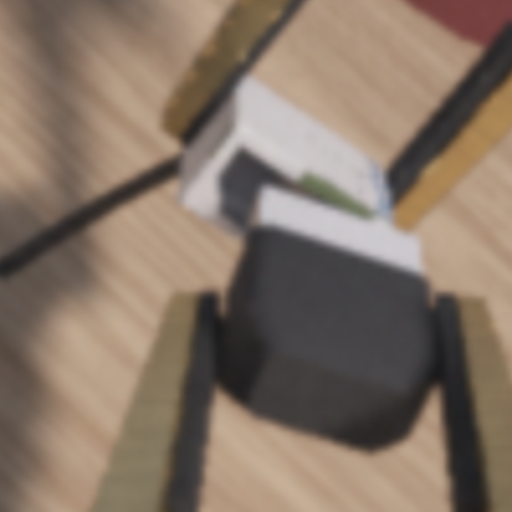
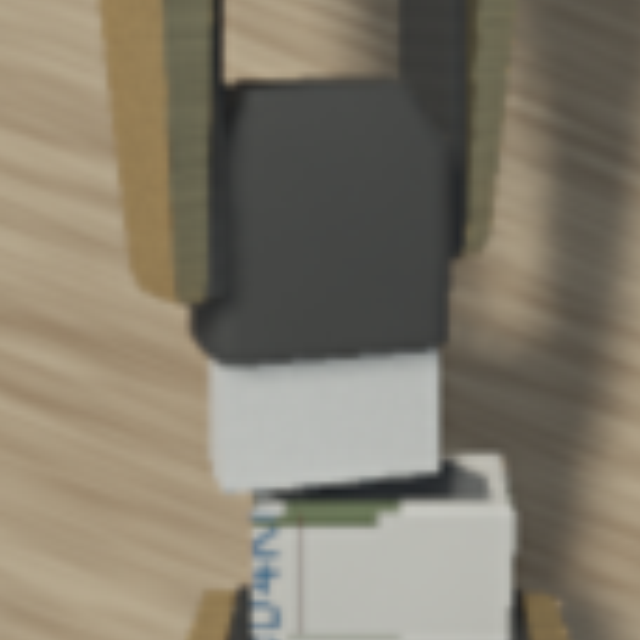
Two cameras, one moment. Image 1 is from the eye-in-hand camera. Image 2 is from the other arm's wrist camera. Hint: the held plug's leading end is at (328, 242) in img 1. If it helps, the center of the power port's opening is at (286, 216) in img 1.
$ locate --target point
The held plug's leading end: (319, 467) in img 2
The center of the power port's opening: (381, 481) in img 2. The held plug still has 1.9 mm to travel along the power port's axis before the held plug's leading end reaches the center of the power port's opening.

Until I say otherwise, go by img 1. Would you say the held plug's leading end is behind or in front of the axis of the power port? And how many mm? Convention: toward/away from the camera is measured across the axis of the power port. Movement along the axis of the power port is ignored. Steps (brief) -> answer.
Img 1: leading end at (328, 242), power port at (286, 216)
Img 2: leading end at (319, 467), power port at (381, 481)
Let g be the gap along the axis, d the offset away from img 1's camera, and s the offset to the right in img 1
s ≈ 5.3 mm
In img 1 it looks 3.6 mm out along the axis: 0.38 g + 0.92 d - 0.03 s = 3.6
In img 2 it looks 1.2 mm out along the axis: 0.9 g + 0.32 d - 0.29 s = 1.2
Solving: g = 1.9 mm, d = 3.3 mm
Answer: 3.3 mm behind
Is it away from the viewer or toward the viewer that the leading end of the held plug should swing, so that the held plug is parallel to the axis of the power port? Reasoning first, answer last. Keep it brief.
If it were straight, the held plug would be seen about 24° from end-on
It's seen about 28° from end-on
Its rear end leans 28 - 24 = 4° away from the viewer, so its leading end points toward the viewer
Answer: Away
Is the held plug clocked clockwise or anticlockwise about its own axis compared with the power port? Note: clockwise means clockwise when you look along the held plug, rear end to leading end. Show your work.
Across its leading end, its midline runs from (251, 215) to (404, 267)
Matched to the power port, that would run from (261, 198) to (393, 284)
So it's rolled about 16° anticlockwise
Answer: Anticlockwise
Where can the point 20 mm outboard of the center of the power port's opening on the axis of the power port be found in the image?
(289, 279)
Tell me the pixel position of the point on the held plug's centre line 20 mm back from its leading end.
(327, 319)
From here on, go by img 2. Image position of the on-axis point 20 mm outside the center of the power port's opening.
(383, 293)
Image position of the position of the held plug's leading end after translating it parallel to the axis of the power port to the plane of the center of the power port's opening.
(319, 484)
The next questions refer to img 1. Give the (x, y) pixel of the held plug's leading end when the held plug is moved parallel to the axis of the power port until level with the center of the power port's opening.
(328, 236)
